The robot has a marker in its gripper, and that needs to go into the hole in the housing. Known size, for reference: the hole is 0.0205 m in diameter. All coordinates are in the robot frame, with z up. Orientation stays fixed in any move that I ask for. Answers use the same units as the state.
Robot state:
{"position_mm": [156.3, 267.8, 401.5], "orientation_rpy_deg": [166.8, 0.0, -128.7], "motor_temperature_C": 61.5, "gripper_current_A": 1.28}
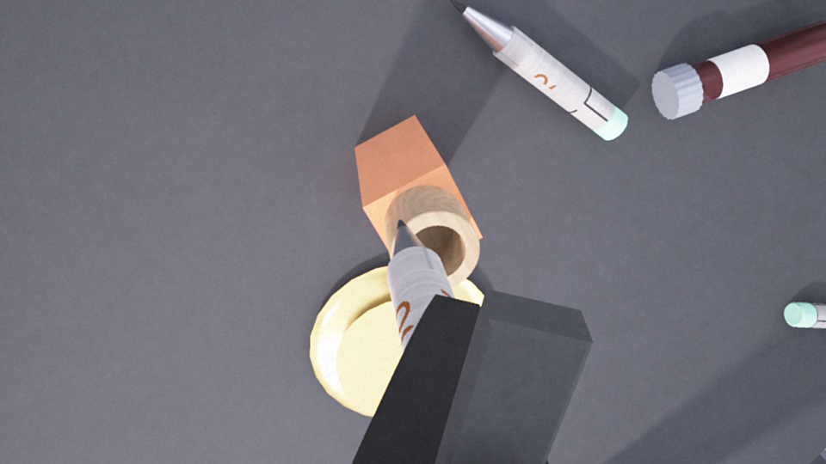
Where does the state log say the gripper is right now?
[156.3, 267.8, 401.5]
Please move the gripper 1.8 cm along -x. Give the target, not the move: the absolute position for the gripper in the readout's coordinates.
[138.3, 267.8, 401.5]
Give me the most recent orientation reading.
[166.8, 0.0, -128.7]
